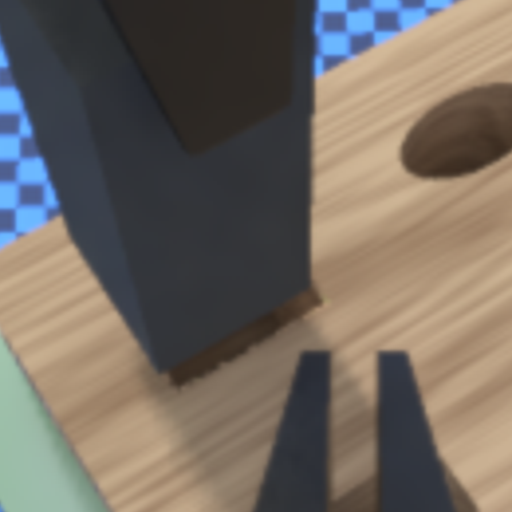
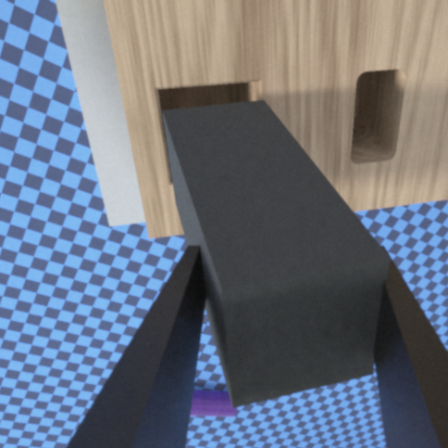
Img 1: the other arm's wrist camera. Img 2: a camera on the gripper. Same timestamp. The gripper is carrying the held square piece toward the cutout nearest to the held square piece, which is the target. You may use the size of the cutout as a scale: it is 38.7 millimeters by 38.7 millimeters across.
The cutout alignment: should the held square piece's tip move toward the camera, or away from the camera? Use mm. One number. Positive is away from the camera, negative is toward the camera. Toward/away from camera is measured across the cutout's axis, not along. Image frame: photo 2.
-3.3
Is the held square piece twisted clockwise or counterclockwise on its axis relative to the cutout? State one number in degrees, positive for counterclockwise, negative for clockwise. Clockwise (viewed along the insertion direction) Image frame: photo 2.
0
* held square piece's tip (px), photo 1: (189, 263)
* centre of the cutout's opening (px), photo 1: (207, 279)
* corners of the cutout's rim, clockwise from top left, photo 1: (91, 256), (235, 177), (324, 301), (177, 387)
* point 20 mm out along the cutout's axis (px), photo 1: (198, 235)
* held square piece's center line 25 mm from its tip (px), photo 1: (179, 208)
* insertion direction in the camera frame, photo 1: [-0.01, 0.36, 0.93]
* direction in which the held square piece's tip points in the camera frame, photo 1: [-0.04, 0.32, 0.95]
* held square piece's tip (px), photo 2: (218, 153)
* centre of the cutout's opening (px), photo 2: (213, 134)
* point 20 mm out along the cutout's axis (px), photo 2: (220, 154)
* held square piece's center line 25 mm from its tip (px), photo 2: (231, 181)
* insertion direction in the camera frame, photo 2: [-0.24, -0.59, 0.77]
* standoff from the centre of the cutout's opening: 11.1 mm
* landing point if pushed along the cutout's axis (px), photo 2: (214, 142)
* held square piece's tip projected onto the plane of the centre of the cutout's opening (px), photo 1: (194, 286)
